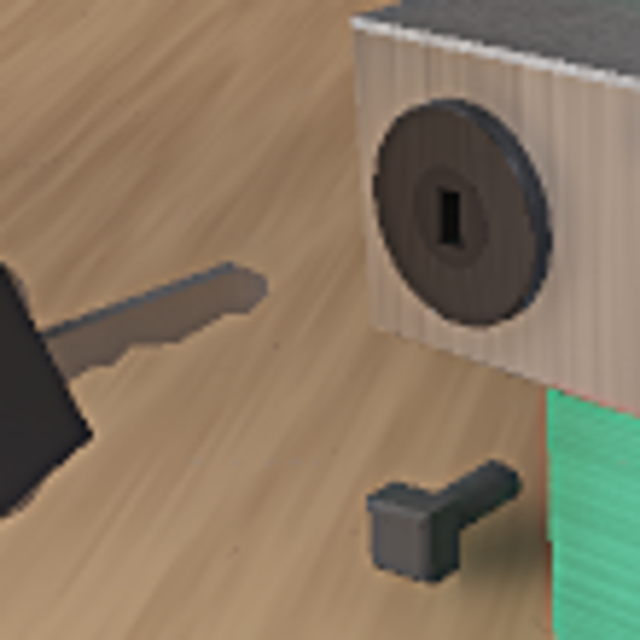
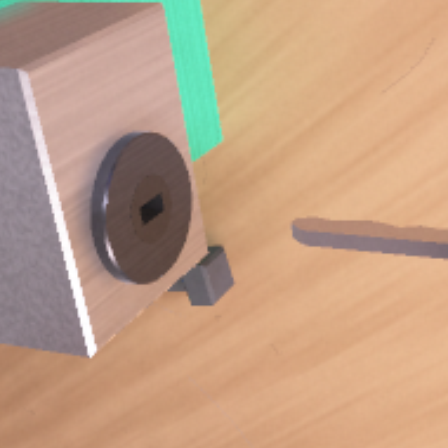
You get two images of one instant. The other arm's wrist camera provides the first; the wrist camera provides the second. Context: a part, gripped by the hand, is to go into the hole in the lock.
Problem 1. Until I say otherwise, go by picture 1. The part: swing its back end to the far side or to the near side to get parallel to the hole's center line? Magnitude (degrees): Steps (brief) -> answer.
If it were straight, the part would be seen about 54° from end-on
It's seen about 54° from end-on
Its back end leans 54 - 54 = 0°
Final answer: 0°
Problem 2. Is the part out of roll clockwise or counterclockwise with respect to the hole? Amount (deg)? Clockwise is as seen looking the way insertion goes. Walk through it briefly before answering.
Across its tip, its midline runs from x=259, y=275 to x=261, y=291
Matched to the hole, that would run from x=259, y=275 to x=261, y=291
So it's rolled about 0°
Final answer: 0°
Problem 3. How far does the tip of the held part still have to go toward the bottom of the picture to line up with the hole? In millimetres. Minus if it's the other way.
0.5
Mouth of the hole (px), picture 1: x=450, y=217
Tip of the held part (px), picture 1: x=260, y=283
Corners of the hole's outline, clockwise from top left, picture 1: x=438, y=186, x=459, y=192, x=462, y=249, x=440, y=242
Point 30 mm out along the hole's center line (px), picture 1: x=248, y=292
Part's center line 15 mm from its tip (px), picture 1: x=150, y=324
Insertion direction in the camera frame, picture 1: [0.72, -0.34, 0.60]
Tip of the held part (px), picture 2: x=294, y=228
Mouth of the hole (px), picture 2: x=151, y=209
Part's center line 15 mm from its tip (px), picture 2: x=379, y=235
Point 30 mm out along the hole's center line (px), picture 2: x=307, y=223
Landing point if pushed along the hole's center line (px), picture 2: x=152, y=214
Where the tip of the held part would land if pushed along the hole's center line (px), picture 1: x=443, y=215
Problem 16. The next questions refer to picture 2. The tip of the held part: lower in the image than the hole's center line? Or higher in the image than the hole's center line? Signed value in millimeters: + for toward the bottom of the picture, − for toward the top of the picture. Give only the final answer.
1.0
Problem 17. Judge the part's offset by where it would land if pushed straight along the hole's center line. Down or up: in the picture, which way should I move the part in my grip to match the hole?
up
